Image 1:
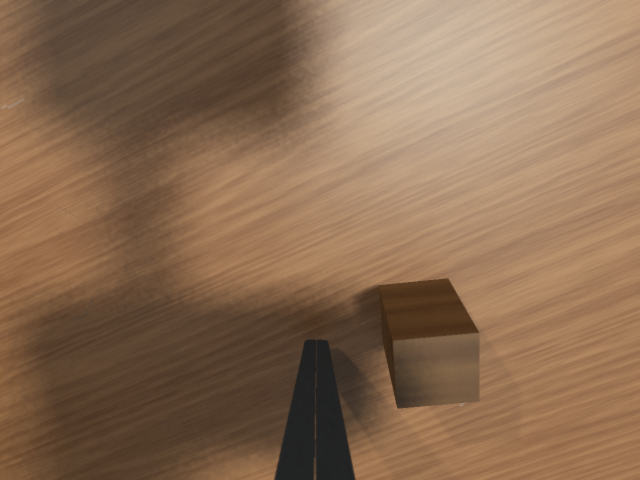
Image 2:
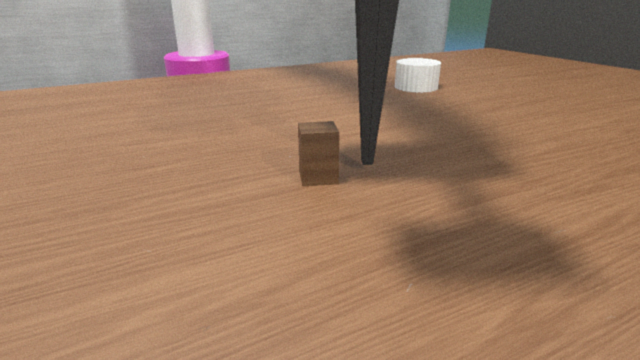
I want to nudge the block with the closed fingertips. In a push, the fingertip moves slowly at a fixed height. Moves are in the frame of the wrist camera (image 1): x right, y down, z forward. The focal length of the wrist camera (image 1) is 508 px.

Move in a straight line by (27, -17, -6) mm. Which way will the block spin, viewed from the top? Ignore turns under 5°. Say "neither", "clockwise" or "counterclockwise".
clockwise

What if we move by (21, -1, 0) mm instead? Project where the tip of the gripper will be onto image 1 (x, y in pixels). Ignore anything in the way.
(382, 343)
